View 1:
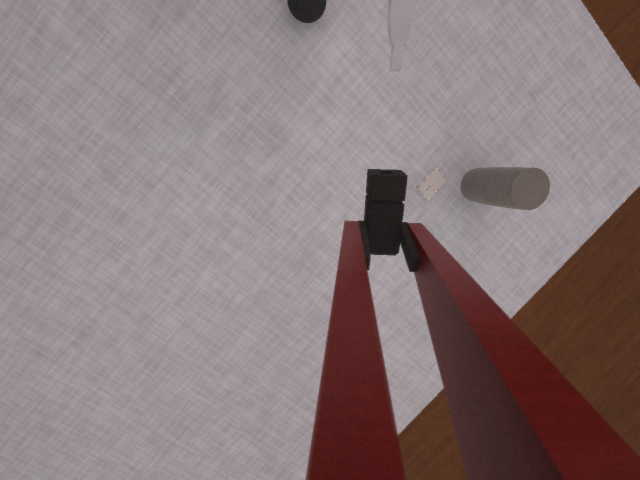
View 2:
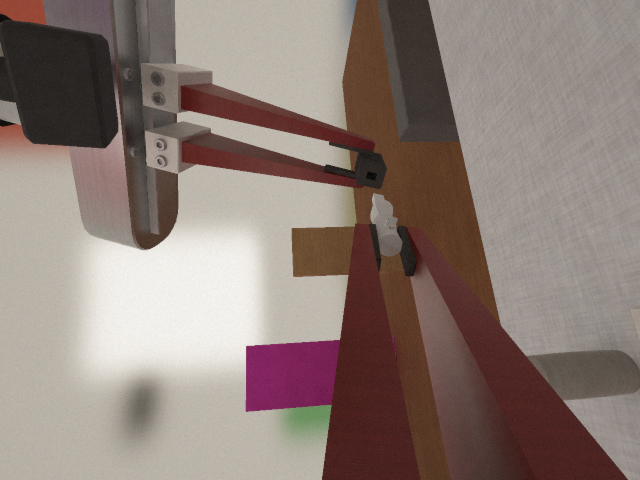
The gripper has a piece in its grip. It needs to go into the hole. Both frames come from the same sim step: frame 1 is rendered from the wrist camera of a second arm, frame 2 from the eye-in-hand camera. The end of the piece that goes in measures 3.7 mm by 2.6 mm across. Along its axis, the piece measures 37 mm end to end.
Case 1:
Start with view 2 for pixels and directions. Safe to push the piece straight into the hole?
Yes. It's lined up and straight, so slide it straight in.
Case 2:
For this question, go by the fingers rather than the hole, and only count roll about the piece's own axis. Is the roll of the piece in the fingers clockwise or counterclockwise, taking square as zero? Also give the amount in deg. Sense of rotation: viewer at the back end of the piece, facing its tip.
Clockwise, 9°
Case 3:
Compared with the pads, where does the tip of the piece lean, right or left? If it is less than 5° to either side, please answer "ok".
ok
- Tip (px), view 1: (395, 70)
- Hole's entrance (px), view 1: (386, 172)
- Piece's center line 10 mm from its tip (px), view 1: (399, 25)
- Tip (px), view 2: (377, 197)
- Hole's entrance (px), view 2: (371, 176)
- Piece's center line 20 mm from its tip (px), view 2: (383, 220)
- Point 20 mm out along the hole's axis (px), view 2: (375, 191)
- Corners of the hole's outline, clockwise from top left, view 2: (367, 171), (377, 173), (375, 180), (365, 178)
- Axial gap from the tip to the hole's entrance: 26.0 mm
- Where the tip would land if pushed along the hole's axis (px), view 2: (371, 175)
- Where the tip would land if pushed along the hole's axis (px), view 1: (386, 172)
